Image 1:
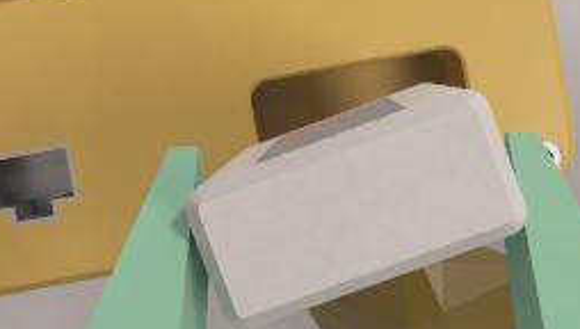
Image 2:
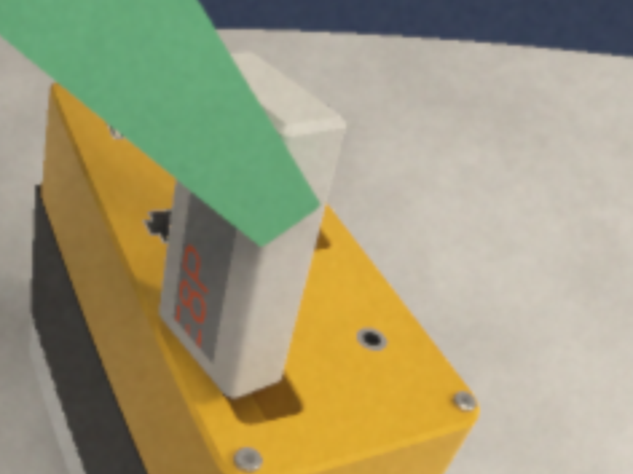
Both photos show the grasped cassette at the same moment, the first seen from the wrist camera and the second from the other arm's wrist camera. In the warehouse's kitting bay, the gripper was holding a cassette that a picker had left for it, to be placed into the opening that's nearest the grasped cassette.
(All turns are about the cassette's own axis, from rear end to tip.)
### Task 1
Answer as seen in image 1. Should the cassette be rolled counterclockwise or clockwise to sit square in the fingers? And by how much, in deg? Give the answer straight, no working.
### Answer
clockwise, 18 degrees
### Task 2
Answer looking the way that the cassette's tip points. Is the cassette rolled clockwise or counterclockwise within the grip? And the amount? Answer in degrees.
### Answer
counterclockwise, 18 degrees
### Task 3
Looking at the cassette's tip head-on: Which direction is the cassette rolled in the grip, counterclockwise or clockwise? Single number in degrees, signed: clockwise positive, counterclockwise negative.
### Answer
18
